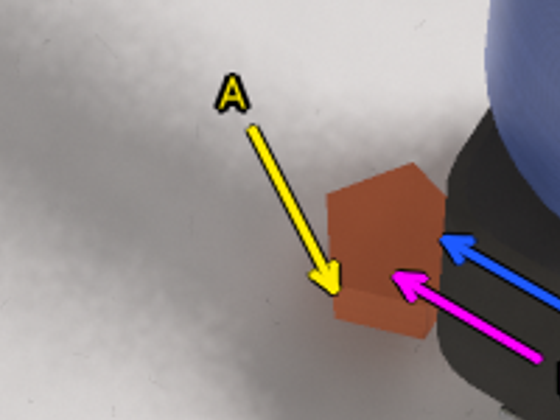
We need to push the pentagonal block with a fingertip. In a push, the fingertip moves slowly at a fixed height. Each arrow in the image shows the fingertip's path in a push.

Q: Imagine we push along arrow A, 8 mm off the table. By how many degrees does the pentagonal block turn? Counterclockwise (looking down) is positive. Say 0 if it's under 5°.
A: 45

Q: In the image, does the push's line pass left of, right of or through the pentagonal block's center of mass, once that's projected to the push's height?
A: Left of it

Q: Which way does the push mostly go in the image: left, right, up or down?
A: down
